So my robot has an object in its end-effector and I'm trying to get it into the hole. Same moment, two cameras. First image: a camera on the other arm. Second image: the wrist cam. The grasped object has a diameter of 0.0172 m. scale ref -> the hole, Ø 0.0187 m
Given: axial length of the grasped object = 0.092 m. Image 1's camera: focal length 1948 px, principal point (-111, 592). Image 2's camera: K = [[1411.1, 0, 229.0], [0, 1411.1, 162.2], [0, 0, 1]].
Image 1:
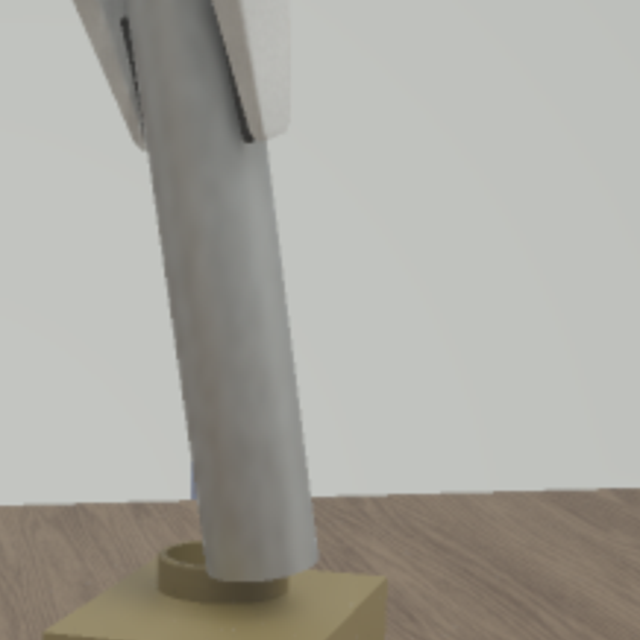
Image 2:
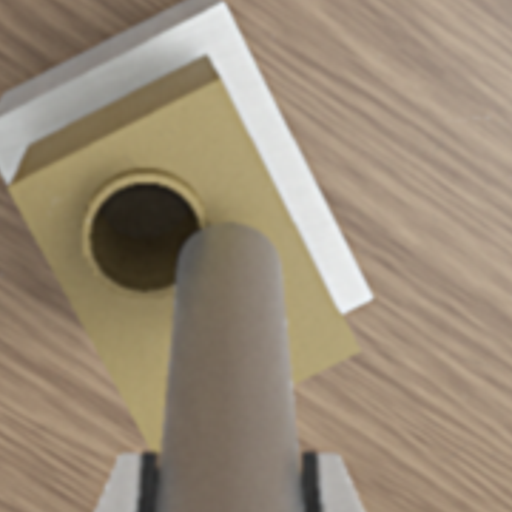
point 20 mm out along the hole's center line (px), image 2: (146, 266)
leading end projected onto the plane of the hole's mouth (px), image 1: (262, 573)
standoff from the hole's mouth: 2 mm
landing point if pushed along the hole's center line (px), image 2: (228, 269)
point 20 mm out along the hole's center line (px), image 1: (225, 432)
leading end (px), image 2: (229, 271)
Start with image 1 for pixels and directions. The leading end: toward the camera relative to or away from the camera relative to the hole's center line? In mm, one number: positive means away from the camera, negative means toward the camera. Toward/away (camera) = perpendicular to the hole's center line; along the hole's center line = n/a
-13
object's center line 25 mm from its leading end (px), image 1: (241, 409)
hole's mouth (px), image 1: (223, 553)
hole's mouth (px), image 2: (145, 237)
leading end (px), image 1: (262, 564)
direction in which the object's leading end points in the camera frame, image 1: [0.18, 0.94, 0.28]
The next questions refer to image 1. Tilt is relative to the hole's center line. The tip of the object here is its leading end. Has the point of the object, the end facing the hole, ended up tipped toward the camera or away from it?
Away from it
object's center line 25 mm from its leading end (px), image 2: (229, 336)
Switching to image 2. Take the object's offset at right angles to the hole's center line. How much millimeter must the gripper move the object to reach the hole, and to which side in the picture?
14 mm to the left
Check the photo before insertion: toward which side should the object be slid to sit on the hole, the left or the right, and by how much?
The left, 14 mm
